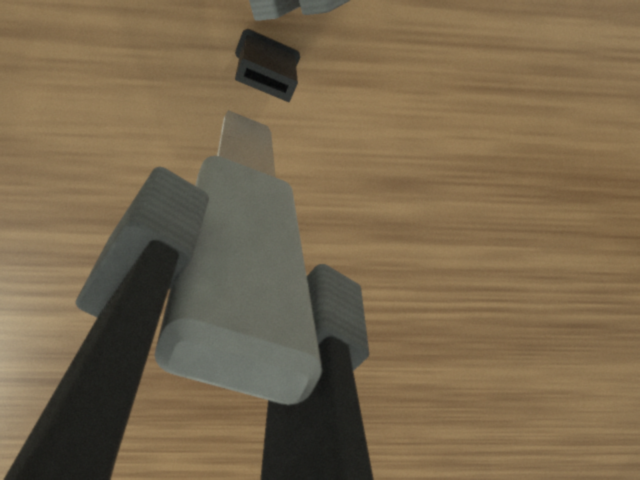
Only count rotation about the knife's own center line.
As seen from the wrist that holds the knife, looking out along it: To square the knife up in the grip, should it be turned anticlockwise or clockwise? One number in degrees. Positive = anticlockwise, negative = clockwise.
-12
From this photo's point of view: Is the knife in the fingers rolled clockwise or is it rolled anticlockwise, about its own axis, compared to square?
anticlockwise
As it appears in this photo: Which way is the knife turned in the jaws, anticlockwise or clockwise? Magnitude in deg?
12° anticlockwise
